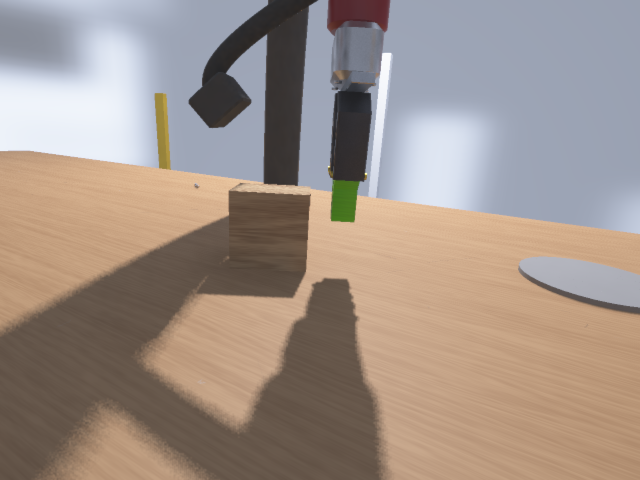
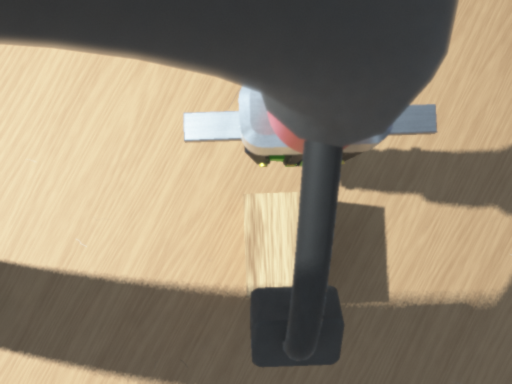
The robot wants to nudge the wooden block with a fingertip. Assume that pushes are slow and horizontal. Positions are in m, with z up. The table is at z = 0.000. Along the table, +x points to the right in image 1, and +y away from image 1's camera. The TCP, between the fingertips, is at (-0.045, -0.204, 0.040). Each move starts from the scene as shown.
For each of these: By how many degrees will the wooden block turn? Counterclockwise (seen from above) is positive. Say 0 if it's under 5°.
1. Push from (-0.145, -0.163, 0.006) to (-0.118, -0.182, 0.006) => 0
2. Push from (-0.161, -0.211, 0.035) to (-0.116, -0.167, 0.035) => -21
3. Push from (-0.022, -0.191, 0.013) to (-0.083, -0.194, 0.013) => 0
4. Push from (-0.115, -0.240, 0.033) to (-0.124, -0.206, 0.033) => -42
